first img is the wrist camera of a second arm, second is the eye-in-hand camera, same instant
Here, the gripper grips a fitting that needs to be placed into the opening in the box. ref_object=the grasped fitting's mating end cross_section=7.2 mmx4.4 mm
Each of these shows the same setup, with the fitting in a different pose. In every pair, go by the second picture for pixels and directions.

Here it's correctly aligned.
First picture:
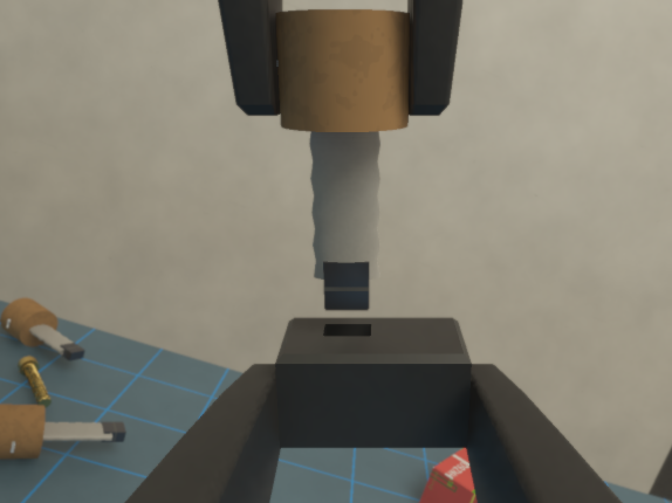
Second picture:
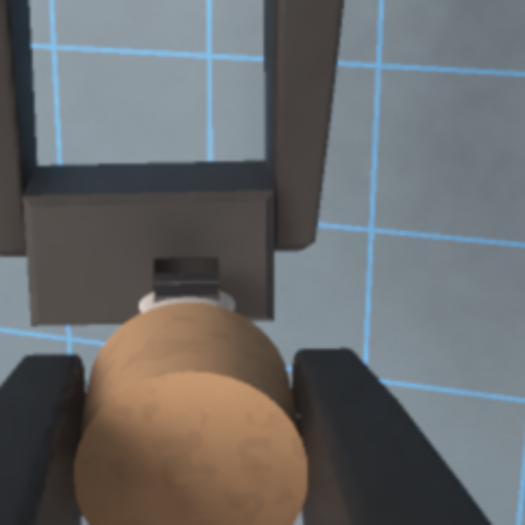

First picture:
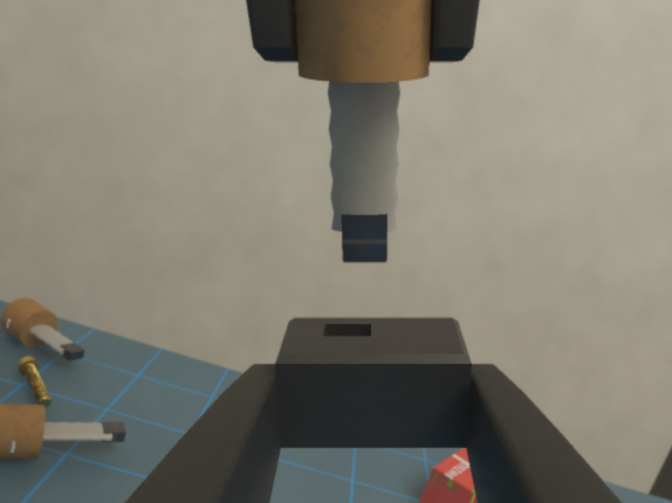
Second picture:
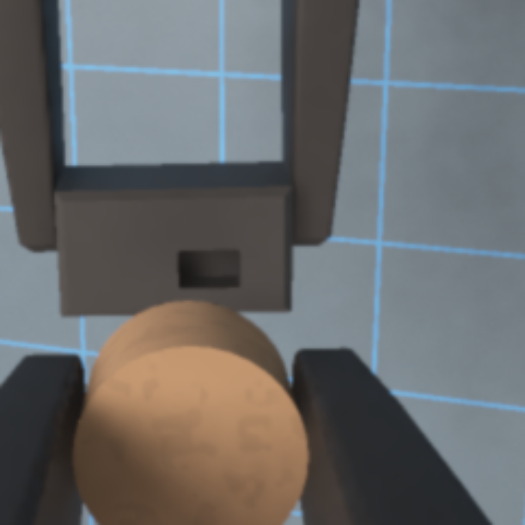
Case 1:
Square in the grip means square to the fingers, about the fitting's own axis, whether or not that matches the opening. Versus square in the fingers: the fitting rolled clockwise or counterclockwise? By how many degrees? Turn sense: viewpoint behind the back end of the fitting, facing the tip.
0°
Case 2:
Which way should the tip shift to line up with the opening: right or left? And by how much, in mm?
right, 3.0 mm
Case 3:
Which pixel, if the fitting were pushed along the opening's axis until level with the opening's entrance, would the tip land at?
[186, 289]
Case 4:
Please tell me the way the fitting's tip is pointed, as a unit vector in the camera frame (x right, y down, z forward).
[0.00, -0.16, 0.99]
